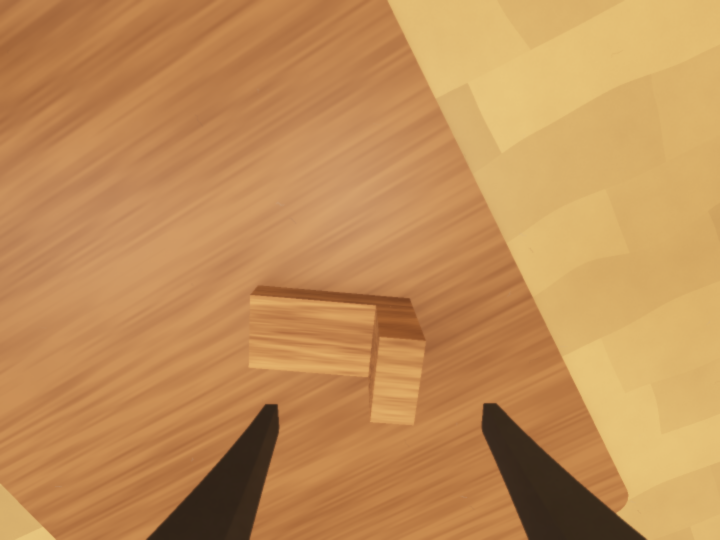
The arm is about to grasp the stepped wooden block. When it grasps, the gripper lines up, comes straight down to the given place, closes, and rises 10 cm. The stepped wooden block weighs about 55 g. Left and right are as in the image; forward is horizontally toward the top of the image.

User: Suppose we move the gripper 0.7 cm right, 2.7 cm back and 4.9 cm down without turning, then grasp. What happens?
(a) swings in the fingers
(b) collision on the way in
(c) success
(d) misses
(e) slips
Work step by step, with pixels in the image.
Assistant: Open fingertips: [314, 402] and [462, 401]
Their height above the table: 3.4 cm
Way in: clear.
The fingers overlap it by 2.2 cm from their tips.
Width at the pads: 1.9 cm
Once gripped, the pads press on it head-on.
Weight: about 55 g
Center of mass: [350, 341], 3.0 cm horizontally from the middle of where it's gripped
The pads can hold that.
Answer: c

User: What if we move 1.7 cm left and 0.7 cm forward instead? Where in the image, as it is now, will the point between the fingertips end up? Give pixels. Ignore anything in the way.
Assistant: [335, 399]

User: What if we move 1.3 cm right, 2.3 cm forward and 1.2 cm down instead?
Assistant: [414, 346]

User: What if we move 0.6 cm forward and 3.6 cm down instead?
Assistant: [376, 355]

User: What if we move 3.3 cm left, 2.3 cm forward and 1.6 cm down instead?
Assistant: [295, 339]
